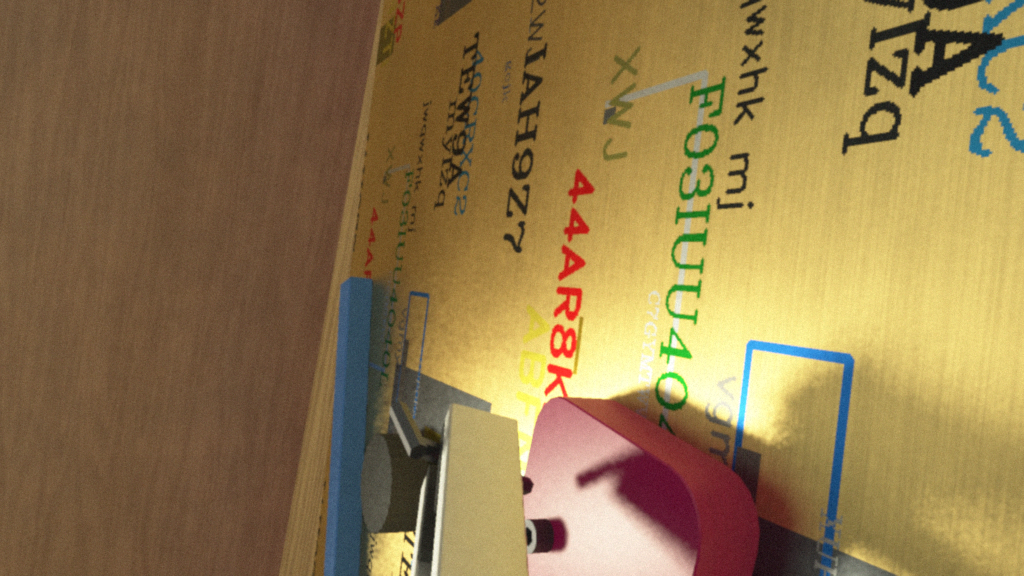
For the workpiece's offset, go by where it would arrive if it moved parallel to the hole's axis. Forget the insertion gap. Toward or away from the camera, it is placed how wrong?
Too much toward the camera

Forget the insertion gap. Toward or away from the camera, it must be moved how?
Away from the camera

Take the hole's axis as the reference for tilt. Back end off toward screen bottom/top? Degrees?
Toward screen top, 13.5°

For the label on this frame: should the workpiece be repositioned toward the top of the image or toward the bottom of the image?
Bottom

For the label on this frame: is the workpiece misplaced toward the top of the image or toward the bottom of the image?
Top

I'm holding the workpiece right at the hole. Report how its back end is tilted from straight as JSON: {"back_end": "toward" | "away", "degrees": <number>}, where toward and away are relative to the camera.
{"back_end": "toward", "degrees": 18.7}

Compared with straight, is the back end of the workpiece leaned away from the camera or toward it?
Toward the camera

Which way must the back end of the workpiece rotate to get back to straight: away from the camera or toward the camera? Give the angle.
Away from the camera, 18.7°

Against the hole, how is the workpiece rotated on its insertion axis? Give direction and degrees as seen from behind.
Clockwise 17.1°

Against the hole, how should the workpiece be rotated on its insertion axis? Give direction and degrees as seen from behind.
Anticlockwise 17.1°
